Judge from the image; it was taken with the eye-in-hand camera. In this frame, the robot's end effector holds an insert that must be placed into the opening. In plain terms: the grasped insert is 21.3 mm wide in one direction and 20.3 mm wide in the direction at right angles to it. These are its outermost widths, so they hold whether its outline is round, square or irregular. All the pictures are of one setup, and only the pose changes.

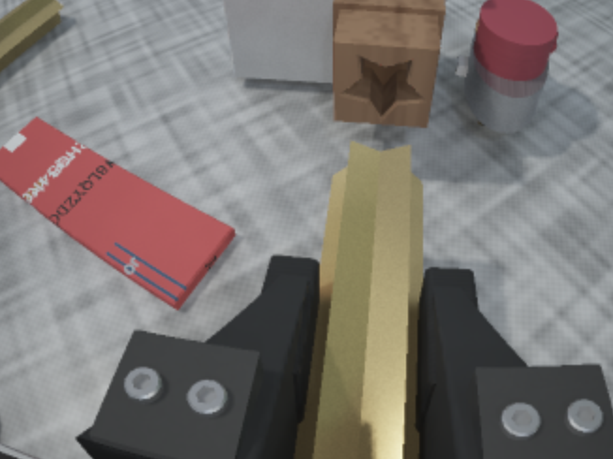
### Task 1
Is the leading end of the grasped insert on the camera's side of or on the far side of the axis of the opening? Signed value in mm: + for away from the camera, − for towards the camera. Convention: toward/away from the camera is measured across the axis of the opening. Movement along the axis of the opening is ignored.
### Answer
0.0
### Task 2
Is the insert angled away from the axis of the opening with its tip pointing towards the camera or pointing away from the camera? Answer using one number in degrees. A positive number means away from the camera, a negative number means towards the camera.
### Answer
0
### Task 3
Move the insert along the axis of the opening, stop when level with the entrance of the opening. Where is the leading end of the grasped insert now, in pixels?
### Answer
[383, 87]
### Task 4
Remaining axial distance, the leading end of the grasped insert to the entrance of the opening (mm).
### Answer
28.2 mm

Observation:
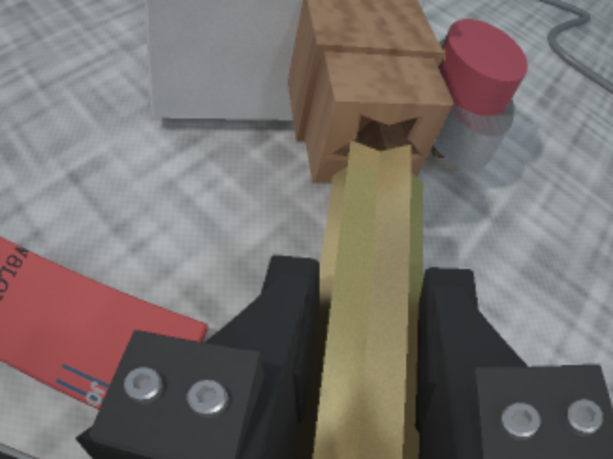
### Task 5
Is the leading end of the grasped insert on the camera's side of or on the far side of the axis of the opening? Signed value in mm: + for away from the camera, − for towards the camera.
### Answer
2.9
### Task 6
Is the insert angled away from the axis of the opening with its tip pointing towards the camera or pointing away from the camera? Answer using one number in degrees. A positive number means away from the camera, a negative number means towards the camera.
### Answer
7
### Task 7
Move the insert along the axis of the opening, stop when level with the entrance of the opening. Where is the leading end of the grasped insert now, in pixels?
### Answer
[375, 155]
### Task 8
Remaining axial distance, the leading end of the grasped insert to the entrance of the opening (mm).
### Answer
3.1 mm

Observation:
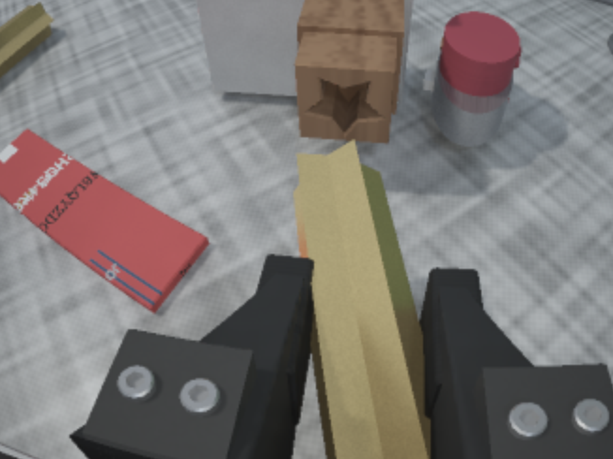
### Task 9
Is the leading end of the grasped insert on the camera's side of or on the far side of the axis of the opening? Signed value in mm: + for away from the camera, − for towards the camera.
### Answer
-7.9
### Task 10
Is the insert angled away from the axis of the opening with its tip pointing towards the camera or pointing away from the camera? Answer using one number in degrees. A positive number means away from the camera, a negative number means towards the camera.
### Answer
4
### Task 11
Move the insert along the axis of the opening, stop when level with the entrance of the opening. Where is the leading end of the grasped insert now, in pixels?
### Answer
[345, 85]
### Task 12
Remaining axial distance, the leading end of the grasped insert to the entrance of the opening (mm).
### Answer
30.3 mm

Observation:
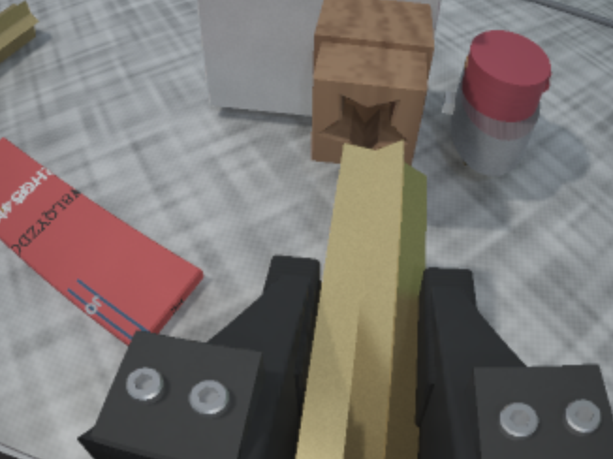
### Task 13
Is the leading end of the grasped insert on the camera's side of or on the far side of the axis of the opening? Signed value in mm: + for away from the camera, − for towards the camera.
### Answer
-1.6
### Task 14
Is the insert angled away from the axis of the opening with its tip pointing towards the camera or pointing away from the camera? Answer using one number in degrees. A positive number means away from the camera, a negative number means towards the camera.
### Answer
-3
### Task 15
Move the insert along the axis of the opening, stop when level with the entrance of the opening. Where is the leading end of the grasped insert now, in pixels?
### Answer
[382, 125]
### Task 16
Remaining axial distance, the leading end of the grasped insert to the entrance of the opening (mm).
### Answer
13.8 mm
